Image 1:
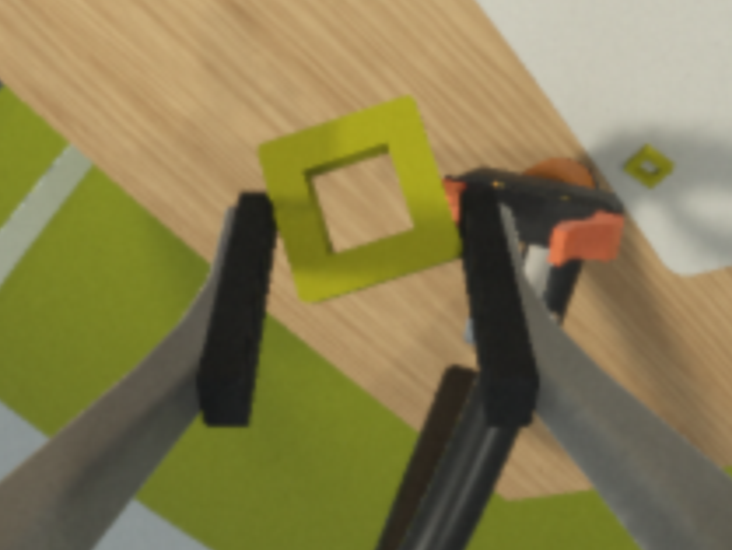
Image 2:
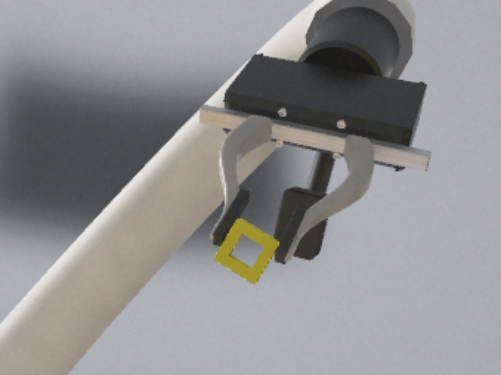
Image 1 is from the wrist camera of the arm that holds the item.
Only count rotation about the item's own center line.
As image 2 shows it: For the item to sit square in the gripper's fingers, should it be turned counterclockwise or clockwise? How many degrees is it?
Counterclockwise, 17.0°

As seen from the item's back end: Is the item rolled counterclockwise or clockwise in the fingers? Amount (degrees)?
Counterclockwise, 17.0°

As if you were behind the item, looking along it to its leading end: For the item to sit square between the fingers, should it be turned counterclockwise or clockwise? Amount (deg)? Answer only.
Clockwise, 17.0°

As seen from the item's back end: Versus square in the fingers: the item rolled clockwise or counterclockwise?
Counterclockwise
